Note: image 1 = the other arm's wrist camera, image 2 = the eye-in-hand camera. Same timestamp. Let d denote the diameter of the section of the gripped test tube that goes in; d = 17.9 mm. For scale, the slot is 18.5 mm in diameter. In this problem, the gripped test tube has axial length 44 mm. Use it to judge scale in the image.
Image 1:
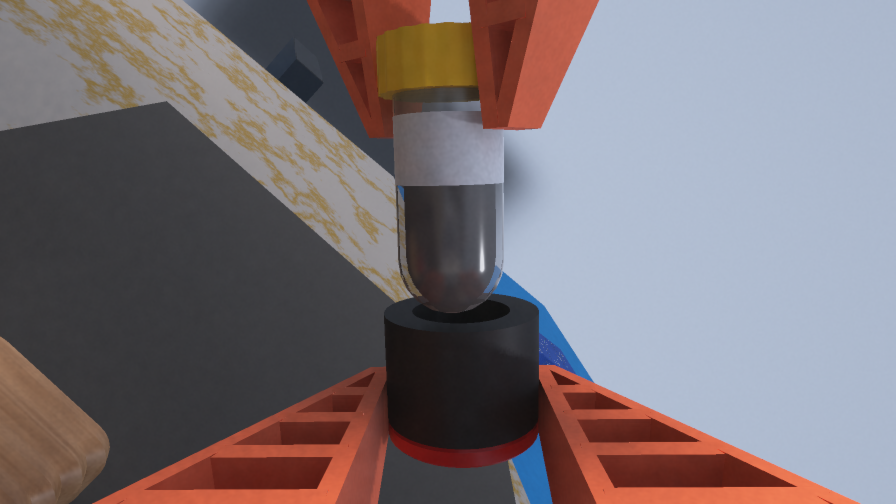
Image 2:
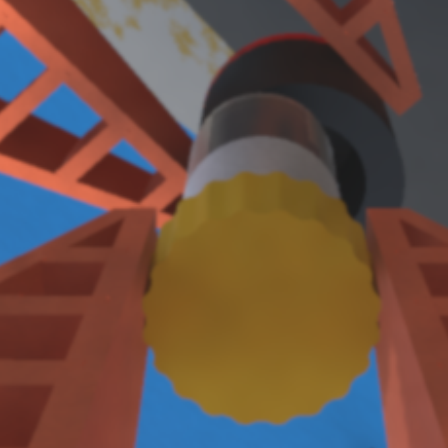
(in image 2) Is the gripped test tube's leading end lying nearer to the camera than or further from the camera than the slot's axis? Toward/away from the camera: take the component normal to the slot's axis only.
nearer
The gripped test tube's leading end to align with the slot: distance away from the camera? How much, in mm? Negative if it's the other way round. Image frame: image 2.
7.9
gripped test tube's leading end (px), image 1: (452, 310)
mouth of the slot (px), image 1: (461, 309)
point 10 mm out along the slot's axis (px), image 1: (460, 257)
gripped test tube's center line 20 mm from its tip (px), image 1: (449, 193)
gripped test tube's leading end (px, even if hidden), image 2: (261, 138)
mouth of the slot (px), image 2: (298, 184)
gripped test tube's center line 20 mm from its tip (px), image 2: (261, 204)
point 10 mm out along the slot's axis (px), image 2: (301, 217)
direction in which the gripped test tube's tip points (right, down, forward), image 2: [0.01, -0.23, 0.97]
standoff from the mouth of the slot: 2.3 mm
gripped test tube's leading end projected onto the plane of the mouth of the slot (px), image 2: (261, 131)
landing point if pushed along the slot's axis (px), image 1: (452, 323)
